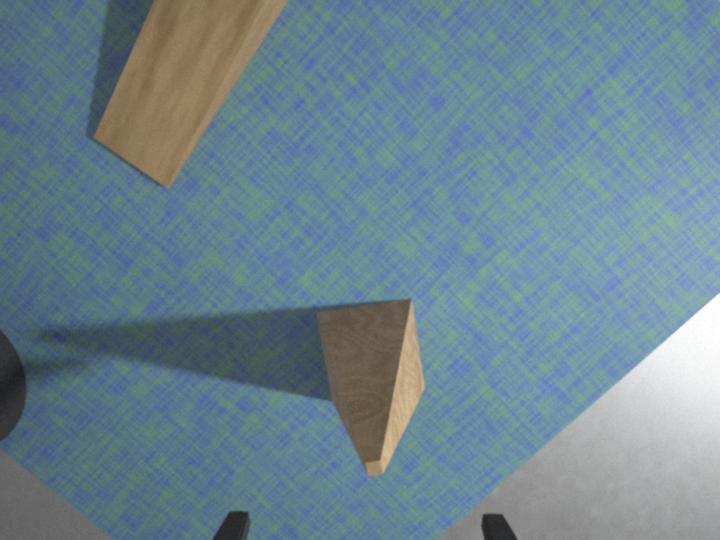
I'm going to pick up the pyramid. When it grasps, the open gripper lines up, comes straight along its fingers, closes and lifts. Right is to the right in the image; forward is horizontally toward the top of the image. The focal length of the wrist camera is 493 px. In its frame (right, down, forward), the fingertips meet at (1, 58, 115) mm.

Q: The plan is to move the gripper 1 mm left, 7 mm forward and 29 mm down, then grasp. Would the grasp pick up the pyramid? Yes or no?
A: Yes
